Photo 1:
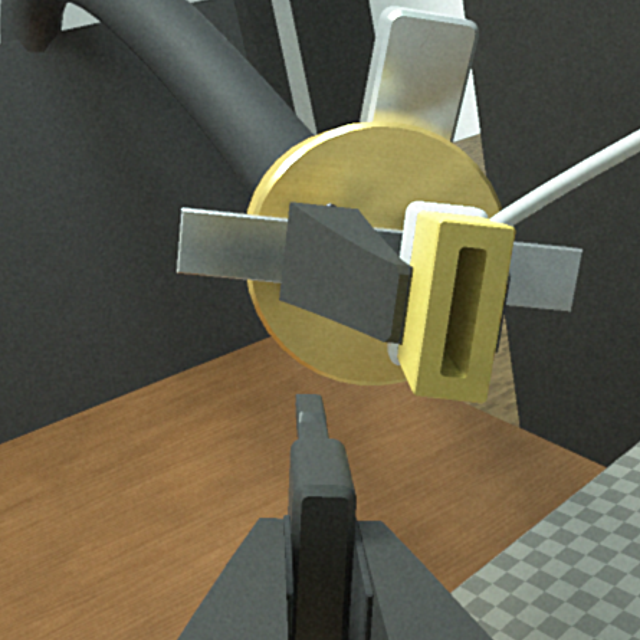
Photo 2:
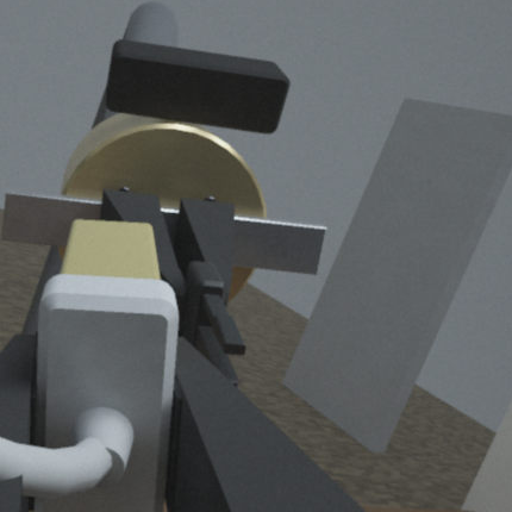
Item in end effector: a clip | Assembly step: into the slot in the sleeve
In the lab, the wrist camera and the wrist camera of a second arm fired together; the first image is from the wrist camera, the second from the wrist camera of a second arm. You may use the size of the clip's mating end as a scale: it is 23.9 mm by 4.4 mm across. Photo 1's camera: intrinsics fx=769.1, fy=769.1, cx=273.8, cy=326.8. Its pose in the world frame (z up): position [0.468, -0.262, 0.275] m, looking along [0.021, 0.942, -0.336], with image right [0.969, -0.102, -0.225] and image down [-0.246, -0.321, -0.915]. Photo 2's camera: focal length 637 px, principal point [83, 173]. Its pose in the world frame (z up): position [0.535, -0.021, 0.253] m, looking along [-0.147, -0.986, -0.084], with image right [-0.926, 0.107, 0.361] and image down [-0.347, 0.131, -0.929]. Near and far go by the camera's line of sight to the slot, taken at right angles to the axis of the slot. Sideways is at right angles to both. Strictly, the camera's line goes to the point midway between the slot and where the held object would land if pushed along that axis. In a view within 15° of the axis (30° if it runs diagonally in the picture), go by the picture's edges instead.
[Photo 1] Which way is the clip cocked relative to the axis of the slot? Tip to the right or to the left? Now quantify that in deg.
2° left
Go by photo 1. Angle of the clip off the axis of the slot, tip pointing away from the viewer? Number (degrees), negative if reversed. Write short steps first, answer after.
If it were straight, the clip would be seen about 21° from end-on
It's seen about 23° from end-on
Its back end leans 23 - 21 = 2° away from the viewer, so its tip points toward the viewer
So: -2
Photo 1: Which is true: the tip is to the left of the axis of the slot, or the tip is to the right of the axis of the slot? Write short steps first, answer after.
Tip at [306, 453], slot at [463, 313]
Gap along the axis ≈ 15.9 mm
Pushed straight in, it lands at [306, 423]
Its miss has a component of 184.1 px to the left
Scale that way ≈ 5.34 px/mm
Offset = 184.1 / 5.34 = 34.5 mm
So: left
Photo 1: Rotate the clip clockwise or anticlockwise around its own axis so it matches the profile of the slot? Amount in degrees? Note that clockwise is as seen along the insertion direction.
4° clockwise
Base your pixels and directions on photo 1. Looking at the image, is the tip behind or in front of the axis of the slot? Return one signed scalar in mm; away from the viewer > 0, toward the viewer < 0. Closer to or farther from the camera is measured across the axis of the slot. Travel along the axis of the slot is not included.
10.3
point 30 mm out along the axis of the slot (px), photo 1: [502, 352]
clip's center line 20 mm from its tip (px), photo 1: [311, 507]
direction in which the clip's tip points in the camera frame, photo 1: [0.00, -0.24, 0.97]
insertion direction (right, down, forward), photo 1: [0.05, -0.21, 0.98]
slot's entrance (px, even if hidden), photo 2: [107, 309]
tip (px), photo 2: [227, 390]
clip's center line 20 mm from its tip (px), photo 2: [209, 346]
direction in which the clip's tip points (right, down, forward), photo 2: [-0.01, 0.20, -0.98]
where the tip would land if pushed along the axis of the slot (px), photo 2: [241, 438]
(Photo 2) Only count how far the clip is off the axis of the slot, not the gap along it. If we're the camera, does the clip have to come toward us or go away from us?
toward us
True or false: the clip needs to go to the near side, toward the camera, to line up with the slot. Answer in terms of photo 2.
True
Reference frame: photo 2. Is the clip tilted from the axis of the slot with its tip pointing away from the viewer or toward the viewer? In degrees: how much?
1° toward
